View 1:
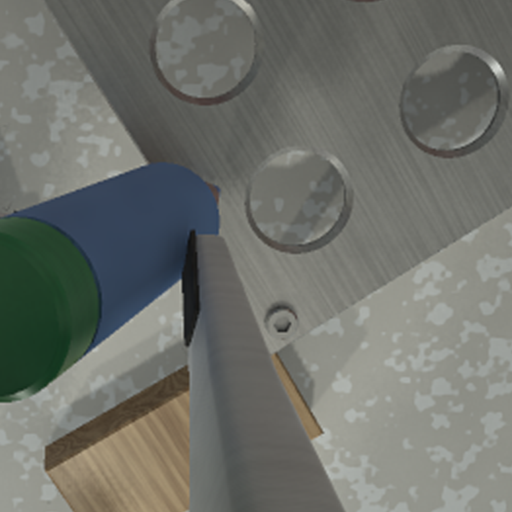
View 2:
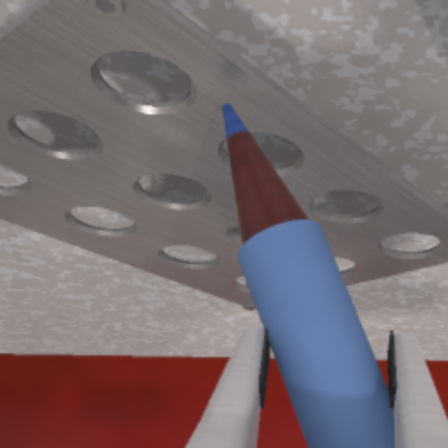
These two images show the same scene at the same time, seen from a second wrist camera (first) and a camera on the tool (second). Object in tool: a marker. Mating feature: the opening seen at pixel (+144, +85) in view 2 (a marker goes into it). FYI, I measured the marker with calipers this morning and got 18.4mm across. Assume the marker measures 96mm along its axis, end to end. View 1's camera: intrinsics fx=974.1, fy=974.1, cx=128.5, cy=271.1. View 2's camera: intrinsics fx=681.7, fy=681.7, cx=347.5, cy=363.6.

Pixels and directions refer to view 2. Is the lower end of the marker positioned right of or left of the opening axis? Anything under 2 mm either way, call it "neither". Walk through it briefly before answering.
Leading end at (226, 105), opening at (144, 85)
Gap along the axis ≈ 3.6 mm
Pushed straight in, it lands at (227, 91)
Its miss has a component of 83.1 px right
Scale that way ≈ 4.84 px/mm
Offset = 83.1 / 4.84 = 17.2 mm
Answer: Right
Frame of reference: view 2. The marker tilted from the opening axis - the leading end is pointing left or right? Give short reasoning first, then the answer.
Leading end at (226, 105)
50 mm back along its center line: (307, 314)
If it were straight, that would be at (208, 329)
The difference has a component of 94.3 px right
At about 5.02 px/mm, that's 94.3 / 5.02 = 18.8 mm
Its tail end leans asin(18.8 / 50) = 22° that way, so its leading end points left
Answer: Left
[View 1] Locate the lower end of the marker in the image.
(215, 190)
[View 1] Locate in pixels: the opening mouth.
(299, 200)
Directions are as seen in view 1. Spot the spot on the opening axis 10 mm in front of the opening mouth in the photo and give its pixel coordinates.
(311, 210)
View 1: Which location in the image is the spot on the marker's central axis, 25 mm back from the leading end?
(179, 210)
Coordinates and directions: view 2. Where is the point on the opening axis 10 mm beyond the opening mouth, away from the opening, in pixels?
(140, 126)
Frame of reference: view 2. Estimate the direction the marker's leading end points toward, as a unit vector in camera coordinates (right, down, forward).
[-0.36, -0.91, 0.20]
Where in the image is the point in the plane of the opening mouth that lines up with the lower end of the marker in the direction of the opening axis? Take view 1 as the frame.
(213, 187)
